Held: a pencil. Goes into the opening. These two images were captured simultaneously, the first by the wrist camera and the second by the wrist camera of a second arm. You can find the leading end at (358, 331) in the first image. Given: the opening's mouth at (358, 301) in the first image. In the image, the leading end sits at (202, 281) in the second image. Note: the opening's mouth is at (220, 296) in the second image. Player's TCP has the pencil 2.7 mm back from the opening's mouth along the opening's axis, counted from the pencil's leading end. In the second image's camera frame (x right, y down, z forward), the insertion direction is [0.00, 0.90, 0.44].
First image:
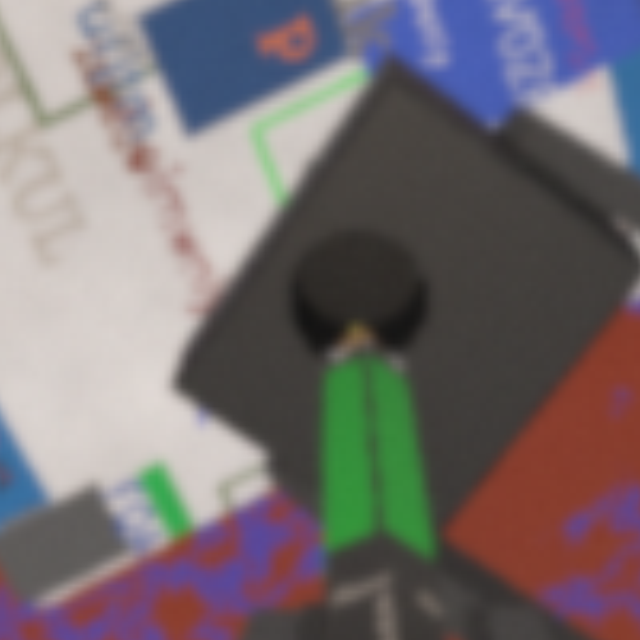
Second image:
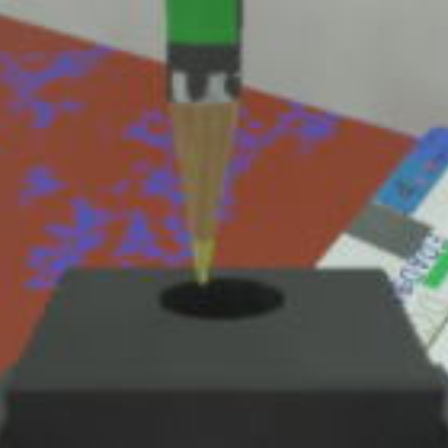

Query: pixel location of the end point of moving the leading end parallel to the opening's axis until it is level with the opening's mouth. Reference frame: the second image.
(202, 300)
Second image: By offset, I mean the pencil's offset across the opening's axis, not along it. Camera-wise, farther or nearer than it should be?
Nearer
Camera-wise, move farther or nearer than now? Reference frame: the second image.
Farther
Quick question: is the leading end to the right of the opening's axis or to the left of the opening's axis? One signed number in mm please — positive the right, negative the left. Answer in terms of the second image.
-2.4
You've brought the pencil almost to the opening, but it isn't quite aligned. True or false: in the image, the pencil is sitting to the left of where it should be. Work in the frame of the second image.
True
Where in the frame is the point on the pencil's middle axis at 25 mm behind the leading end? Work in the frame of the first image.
(362, 387)
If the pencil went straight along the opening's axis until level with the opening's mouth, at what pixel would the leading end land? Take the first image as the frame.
(358, 325)
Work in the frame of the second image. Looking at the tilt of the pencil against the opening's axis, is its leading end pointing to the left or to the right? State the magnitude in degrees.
1° left
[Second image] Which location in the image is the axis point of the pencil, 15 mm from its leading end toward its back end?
(203, 164)
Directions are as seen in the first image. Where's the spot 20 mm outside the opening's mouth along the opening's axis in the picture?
(357, 344)
